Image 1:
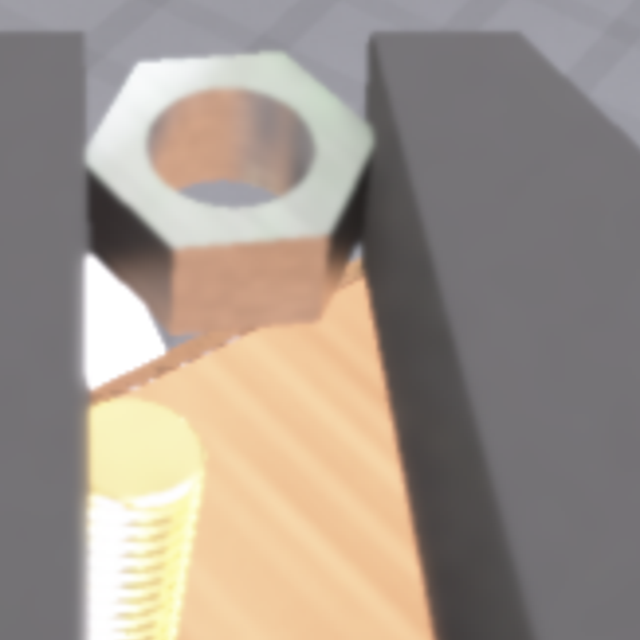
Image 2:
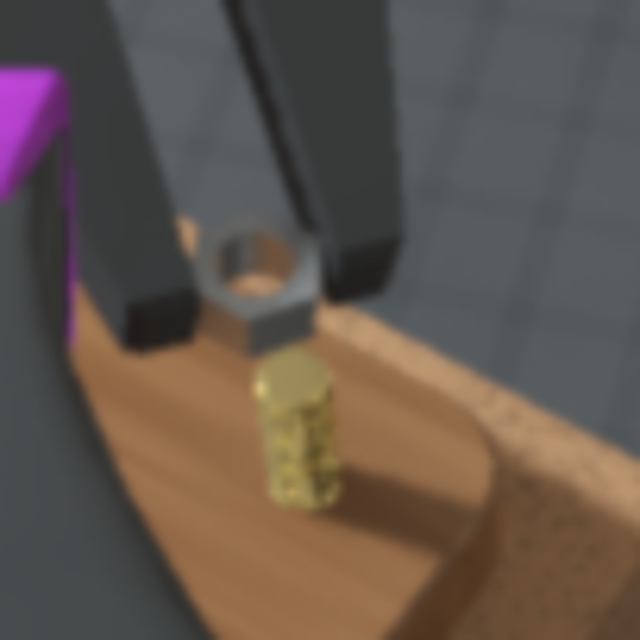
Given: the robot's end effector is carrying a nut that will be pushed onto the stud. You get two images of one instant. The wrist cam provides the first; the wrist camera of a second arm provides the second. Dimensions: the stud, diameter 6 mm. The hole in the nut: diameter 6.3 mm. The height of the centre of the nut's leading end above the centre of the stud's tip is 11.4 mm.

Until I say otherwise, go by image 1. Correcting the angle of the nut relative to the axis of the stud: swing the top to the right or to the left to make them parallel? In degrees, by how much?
4 degrees right

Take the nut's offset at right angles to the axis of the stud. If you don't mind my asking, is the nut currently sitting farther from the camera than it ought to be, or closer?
farther

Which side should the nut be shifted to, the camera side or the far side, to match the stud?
The camera side, 0.9 mm.

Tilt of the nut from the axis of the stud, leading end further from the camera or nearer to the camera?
Further

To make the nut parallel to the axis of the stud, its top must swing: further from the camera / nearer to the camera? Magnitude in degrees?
5 degrees further
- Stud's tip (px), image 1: (133,448)
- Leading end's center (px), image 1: (225,239)
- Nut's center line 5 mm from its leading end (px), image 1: (230,148)
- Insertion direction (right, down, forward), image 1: [-0.09, 0.77, 0.63]
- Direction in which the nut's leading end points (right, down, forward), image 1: [0.00, 0.73, 0.69]
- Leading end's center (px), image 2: (255,308)
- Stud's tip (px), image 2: (292,376)
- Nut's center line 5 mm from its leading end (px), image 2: (255,264)
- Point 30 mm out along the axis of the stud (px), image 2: (264,143)
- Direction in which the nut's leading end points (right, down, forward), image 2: [-0.02, 0.68, 0.73]
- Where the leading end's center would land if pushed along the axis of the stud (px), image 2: (266,390)
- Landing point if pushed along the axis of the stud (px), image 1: (190,442)
